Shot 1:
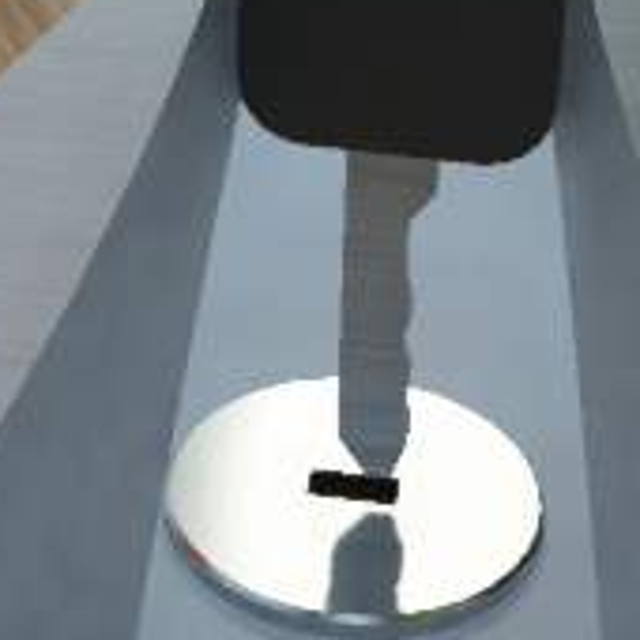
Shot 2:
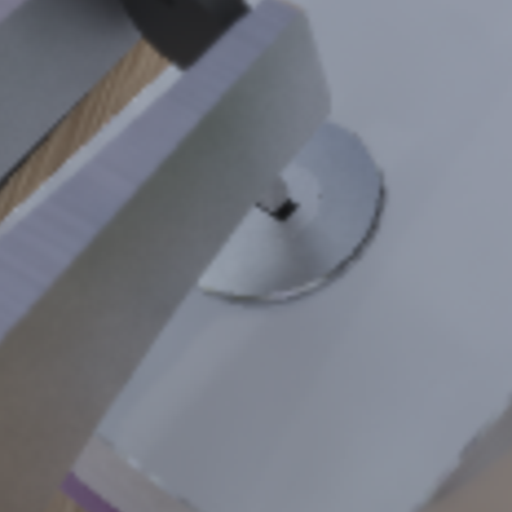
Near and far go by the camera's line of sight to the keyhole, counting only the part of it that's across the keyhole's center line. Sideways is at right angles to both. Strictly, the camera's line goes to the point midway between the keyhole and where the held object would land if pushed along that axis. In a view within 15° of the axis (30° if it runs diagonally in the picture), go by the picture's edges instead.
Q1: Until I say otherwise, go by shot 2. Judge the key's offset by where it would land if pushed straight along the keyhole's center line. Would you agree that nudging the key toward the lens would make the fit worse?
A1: Yes

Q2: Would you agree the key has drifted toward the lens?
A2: Yes

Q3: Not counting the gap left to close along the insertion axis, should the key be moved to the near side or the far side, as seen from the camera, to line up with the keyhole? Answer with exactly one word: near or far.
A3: far

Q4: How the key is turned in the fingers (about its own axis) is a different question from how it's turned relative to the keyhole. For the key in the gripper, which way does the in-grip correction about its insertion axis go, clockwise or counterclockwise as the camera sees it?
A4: counterclockwise
